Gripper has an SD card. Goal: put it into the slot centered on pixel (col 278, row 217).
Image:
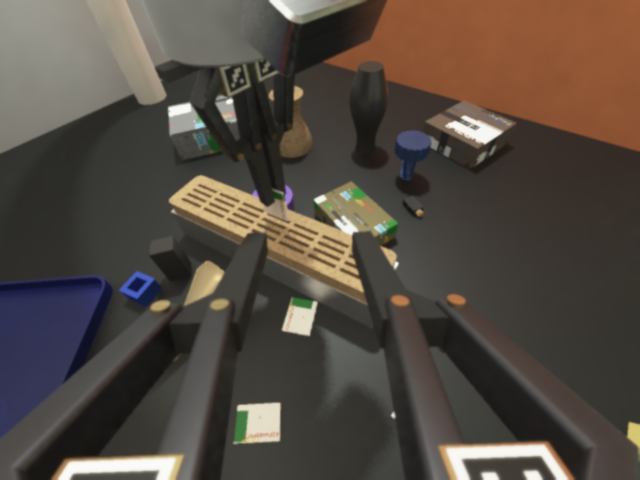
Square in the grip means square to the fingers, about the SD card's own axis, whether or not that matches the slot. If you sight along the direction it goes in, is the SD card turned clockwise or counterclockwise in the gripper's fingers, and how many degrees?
Counterclockwise, 13.7 degrees

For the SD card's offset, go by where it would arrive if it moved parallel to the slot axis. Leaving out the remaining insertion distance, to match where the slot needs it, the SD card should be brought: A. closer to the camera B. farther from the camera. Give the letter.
B

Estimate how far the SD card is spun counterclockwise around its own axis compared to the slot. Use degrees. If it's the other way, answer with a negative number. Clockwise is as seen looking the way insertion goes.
1.1

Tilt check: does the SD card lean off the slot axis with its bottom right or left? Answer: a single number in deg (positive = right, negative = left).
0.0

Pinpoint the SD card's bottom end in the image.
(277, 216)

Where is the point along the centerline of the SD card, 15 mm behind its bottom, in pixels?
(274, 204)

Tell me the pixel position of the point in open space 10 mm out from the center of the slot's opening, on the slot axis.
(276, 210)

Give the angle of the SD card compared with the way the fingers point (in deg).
0.0°

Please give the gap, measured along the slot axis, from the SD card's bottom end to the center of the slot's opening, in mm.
7.4 mm

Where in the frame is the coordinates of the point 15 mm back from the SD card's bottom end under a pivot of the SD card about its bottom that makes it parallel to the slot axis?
(274, 204)

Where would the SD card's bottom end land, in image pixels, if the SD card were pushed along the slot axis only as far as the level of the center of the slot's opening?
(278, 221)
